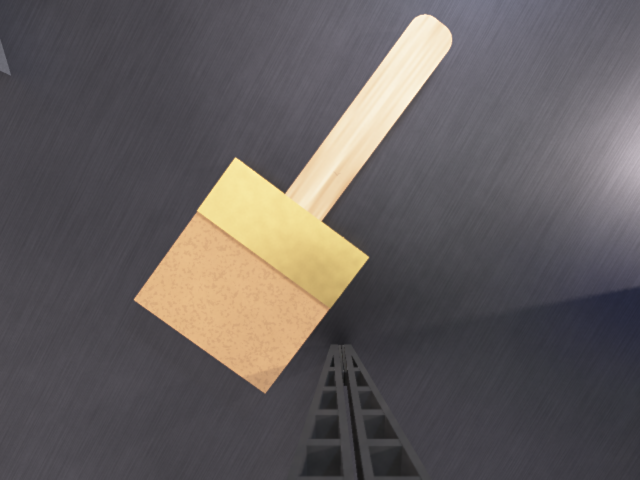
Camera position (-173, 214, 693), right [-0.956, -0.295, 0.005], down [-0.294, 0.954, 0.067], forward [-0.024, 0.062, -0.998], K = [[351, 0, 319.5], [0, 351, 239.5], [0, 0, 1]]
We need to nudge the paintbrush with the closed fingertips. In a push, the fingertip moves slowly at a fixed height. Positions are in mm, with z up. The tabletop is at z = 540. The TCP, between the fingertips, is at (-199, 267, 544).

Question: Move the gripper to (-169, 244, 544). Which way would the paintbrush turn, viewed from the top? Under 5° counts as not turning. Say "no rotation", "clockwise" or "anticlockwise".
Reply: clockwise
